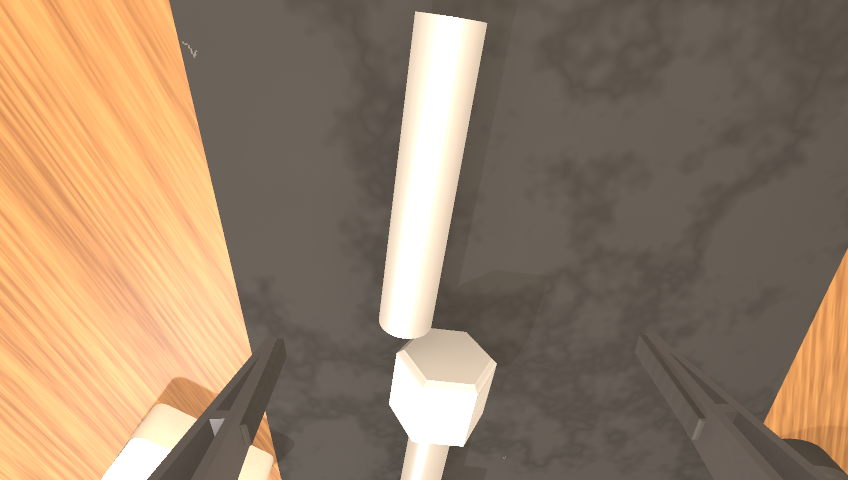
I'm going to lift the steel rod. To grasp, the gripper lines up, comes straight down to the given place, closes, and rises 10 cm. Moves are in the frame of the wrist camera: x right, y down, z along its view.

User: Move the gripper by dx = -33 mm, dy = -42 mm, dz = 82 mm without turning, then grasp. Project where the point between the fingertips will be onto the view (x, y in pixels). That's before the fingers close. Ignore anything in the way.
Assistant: (367, 200)

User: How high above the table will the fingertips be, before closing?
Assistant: 20 mm

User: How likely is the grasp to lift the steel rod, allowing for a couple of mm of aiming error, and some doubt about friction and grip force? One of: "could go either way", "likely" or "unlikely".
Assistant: could go either way
